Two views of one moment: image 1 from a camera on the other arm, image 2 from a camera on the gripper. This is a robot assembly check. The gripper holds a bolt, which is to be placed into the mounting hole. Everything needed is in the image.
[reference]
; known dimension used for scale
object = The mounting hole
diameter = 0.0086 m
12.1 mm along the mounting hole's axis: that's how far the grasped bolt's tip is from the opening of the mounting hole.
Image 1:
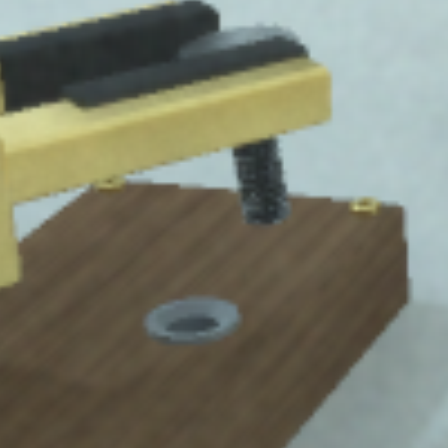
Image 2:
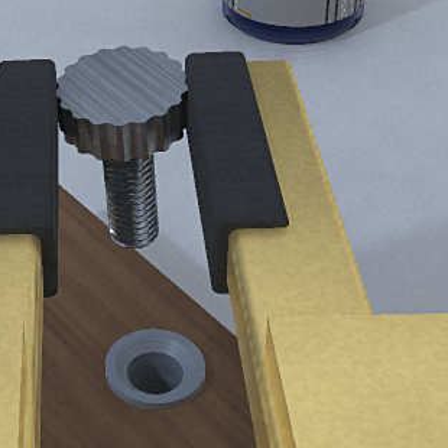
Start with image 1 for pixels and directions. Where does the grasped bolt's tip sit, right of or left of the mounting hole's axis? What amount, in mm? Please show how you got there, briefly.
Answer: Tip at [267, 217], mounting hole at [191, 317]
Gap along the axis ≈ 12.1 mm
Pushed straight in, it lands at [273, 284]
Its miss has a component of 85.1 px right
Scale that way ≈ 6.09 px/mm
Offset = 85.1 / 6.09 = 14.0 mm
Answer: 14.0 mm right

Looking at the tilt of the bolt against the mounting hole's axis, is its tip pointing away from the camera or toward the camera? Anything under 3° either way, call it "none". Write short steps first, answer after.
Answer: If it were straight, the bolt would be seen about 68° from end-on
It's seen about 69° from end-on
Its back end leans 69 - 68 = 1° away from the camera, so its tip points toward the camera
Answer: none

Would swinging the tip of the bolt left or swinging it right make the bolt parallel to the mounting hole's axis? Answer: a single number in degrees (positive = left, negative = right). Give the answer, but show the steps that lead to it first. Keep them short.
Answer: Tip at [267, 217]
20 mm back along its center line: [247, 102]
If it were straight, that would be at [256, 102]
The difference has a component of 9.7 px left
At about 6.25 px/mm, that's 9.7 / 6.25 = 1.6 mm
Its back end leans asin(1.6 / 20) = 5° that way, so its tip points right
Answer: 5

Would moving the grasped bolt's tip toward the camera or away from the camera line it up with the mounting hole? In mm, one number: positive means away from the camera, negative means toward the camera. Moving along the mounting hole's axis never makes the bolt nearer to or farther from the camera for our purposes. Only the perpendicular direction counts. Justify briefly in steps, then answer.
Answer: Image 1: tip at [267, 217], mounting hole at [191, 317]
Image 2: tip at [134, 232], mounting hole at [154, 364]
Let g be the gap along the axis, d the offset away from image 1's camera, and s the offset to the right in image 1
s ≈ 14.0 mm
In image 1 it looks 14.9 mm out along the axis: 0.91 g + 0.42 d - 0.01 s = 14.9
In image 2 it looks -2.9 mm across the axis (right is positive): -0.91 d + 0.42 s = -2.9
Solving: g = 12.1 mm, d = 9.6 mm
Answer: -9.6
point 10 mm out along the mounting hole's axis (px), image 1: [185, 261]
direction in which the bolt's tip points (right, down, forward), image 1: [0.13, 0.89, 0.44]
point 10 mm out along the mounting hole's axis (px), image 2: [154, 317]
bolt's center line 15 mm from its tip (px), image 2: [128, 161]
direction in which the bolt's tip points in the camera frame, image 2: [0.15, 0.78, 0.60]
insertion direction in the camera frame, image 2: [0.10, 0.82, 0.56]
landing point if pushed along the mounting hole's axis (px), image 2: [135, 288]

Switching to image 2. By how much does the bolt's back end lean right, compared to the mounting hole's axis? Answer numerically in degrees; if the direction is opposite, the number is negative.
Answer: -3

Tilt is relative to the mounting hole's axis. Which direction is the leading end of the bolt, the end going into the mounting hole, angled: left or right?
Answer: right
